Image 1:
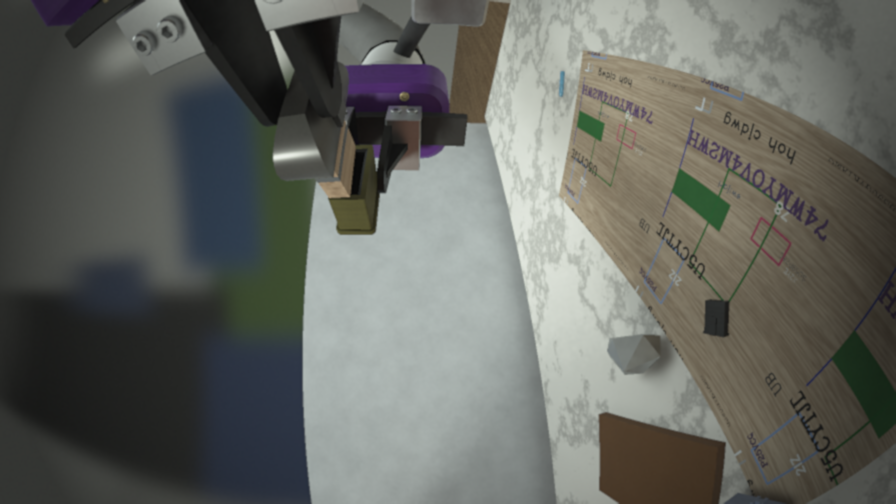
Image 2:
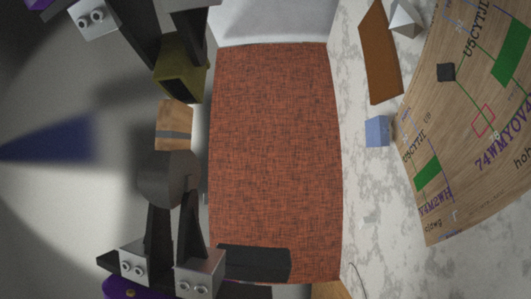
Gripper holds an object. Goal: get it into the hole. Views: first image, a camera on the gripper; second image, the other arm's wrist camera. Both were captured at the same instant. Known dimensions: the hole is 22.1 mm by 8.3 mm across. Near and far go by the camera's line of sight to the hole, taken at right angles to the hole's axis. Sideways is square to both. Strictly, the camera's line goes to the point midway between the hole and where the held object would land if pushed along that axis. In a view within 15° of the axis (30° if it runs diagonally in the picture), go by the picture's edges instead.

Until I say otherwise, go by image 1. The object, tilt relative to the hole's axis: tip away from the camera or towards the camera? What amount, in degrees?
away, 9°

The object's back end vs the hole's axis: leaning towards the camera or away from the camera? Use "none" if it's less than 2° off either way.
towards

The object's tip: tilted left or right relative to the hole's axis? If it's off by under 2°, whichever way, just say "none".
right

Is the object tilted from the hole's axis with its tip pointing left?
no

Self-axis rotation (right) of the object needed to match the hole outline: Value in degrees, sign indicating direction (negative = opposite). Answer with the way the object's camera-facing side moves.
0

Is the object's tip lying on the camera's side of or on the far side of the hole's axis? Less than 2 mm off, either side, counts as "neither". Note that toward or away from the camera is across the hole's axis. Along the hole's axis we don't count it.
camera's side

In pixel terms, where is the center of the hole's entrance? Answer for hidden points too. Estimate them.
[351, 170]

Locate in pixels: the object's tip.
[343, 172]

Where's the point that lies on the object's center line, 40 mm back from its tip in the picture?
[307, 103]

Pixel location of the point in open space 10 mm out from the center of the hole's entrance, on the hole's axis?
[347, 153]

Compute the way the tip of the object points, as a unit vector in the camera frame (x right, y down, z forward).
[-0.01, 0.25, 0.97]

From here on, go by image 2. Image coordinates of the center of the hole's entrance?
[179, 92]

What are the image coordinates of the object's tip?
[177, 103]

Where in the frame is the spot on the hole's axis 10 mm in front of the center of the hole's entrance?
[176, 113]

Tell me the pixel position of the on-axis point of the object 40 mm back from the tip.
[173, 189]

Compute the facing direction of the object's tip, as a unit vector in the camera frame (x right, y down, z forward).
[0.06, -1.00, -0.03]

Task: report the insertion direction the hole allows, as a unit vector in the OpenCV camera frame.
[0.00, -0.99, 0.16]

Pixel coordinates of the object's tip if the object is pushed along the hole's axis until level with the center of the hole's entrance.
[179, 96]

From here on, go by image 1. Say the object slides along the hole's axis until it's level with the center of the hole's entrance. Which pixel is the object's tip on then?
[344, 178]

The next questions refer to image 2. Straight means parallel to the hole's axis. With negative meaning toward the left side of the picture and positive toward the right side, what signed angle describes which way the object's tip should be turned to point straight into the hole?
+2°

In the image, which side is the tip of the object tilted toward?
Left
